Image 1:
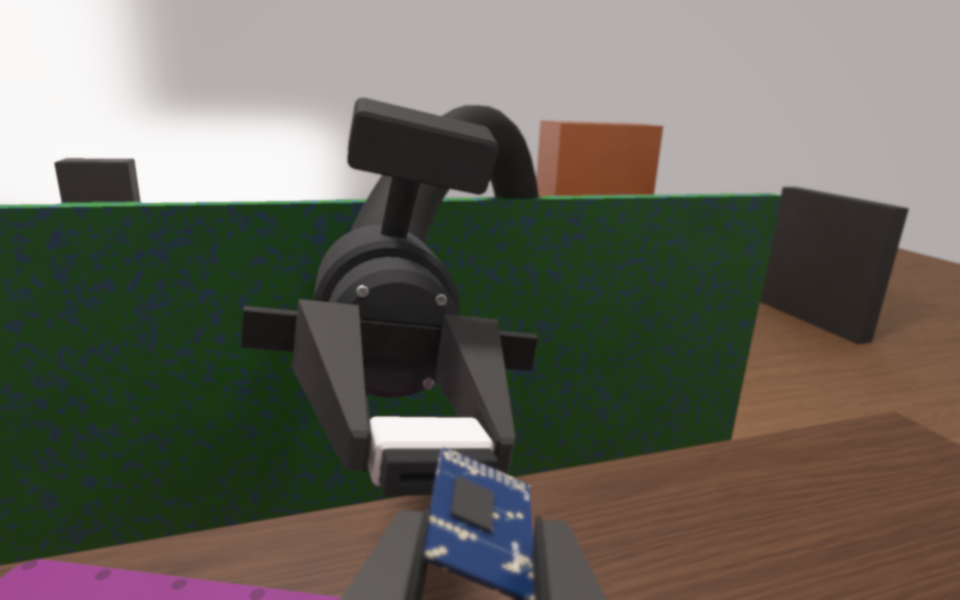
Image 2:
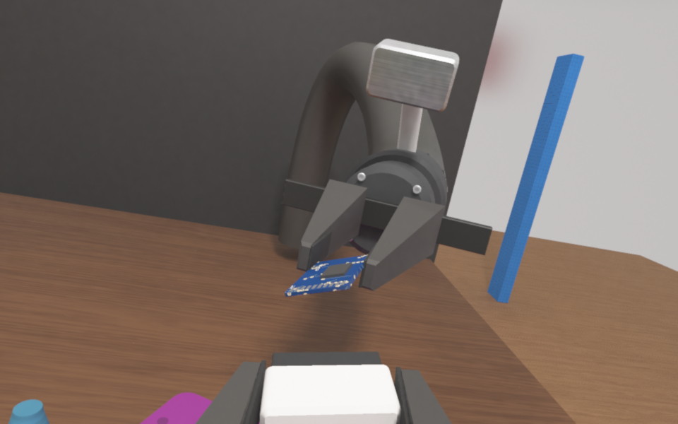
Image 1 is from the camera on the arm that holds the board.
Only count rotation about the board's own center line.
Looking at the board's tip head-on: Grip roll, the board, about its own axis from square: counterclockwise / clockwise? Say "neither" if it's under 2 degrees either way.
counterclockwise
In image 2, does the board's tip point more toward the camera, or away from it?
toward
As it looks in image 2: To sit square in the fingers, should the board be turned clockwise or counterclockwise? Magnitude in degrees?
24 degrees clockwise
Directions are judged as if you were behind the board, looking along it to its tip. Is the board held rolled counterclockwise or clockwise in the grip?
clockwise
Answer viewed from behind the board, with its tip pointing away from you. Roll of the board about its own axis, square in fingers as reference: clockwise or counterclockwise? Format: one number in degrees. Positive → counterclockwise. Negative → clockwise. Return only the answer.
-24
